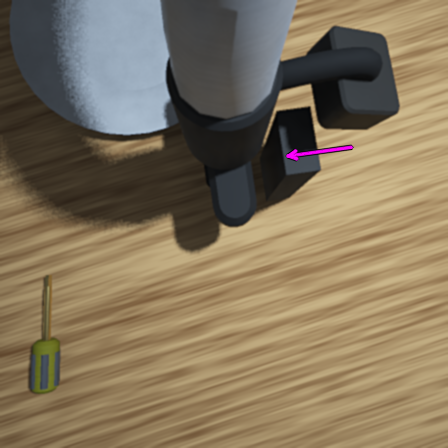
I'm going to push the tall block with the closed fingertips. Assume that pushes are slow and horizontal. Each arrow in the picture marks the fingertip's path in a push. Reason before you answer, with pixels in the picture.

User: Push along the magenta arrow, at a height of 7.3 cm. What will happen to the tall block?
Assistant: Center of mass: (284, 162)
Path: (351, 147) to (288, 155)
The push is 7.3 cm up, and the edge of the base is 1.1 cm past the center of mass.
Tipping takes table friction over about 0.2, and most tables have more.
Answer: It starts to tip over.
